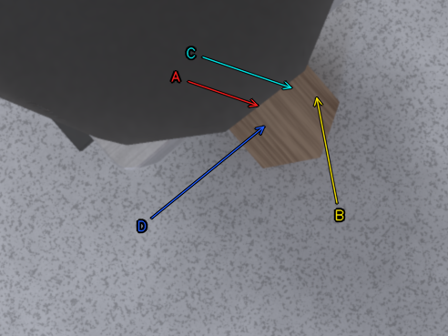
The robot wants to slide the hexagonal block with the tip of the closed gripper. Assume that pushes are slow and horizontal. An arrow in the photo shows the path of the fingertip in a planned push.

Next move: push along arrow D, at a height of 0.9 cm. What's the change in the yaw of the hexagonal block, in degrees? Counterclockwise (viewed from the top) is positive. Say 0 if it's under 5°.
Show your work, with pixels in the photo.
The push goes from (151, 218) to (263, 126).
In the photo, it goes mostly right.
The center of mass is at (282, 113).
The push's line passes through the center of mass.
Pushing right, through the center of mass, slides it with almost no turn.
Answer: 0
